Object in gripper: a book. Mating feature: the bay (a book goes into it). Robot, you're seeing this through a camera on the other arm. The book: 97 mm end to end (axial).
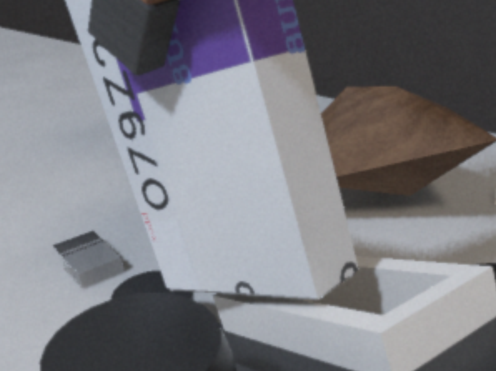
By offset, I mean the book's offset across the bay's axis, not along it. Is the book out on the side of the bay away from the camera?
Yes
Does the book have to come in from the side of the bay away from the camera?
Yes
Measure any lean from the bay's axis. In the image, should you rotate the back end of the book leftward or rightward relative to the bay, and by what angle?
Leftward, 2°
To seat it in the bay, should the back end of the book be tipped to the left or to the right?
left
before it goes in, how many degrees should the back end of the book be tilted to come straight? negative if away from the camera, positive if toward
-3°
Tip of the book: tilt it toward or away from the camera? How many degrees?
Toward, 3°
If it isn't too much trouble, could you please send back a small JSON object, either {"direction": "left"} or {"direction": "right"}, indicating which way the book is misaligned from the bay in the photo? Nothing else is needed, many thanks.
{"direction": "left"}
